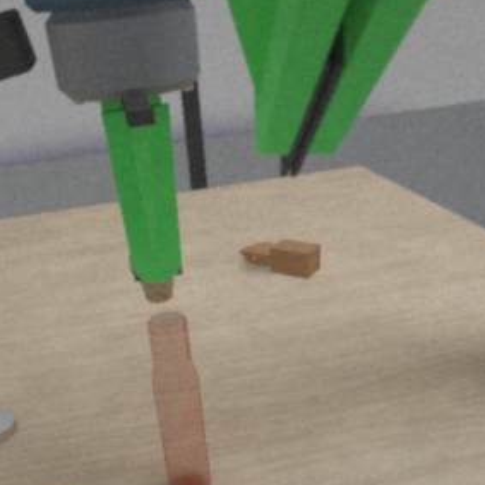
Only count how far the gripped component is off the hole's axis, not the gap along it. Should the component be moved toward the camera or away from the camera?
toward the camera
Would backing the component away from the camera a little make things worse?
Yes
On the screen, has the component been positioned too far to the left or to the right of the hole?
It has been positioned too far to the left.
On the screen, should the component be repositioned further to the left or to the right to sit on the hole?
It should be repositioned further to the right.
